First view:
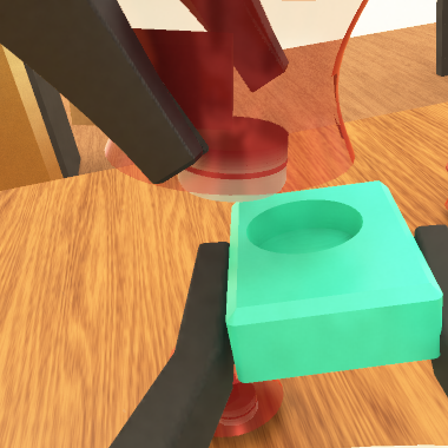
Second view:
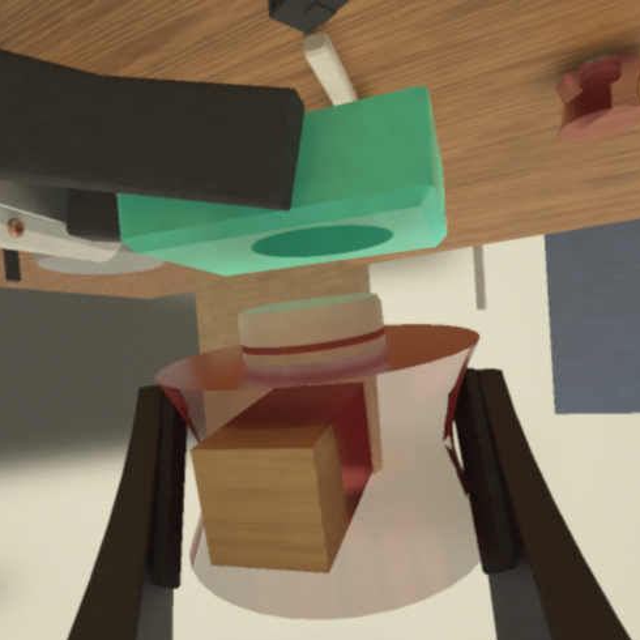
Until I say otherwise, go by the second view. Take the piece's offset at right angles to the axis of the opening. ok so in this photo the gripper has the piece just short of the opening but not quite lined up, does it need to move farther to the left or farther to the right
farther to the right

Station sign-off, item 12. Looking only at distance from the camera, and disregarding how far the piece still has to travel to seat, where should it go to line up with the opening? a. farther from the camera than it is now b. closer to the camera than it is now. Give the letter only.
a

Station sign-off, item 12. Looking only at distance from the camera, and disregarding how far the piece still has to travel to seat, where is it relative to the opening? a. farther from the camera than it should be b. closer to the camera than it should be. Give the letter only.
b

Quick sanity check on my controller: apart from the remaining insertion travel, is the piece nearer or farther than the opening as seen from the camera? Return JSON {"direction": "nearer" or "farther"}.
{"direction": "nearer"}

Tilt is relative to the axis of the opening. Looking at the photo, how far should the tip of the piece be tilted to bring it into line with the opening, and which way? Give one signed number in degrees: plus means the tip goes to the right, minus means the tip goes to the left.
3°

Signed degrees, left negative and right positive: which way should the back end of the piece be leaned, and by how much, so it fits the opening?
-3°

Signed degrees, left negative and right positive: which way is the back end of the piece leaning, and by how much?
+3°

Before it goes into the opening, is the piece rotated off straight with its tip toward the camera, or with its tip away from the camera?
It's rotated with its tip toward the camera.
